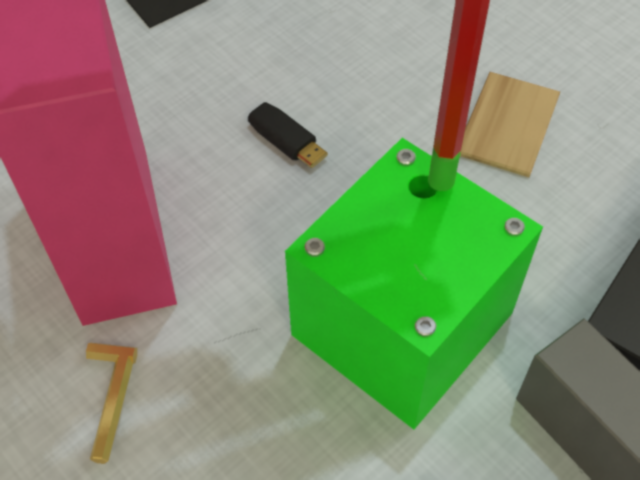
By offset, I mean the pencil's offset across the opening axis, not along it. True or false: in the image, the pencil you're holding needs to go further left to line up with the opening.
True
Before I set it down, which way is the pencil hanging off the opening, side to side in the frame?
Right
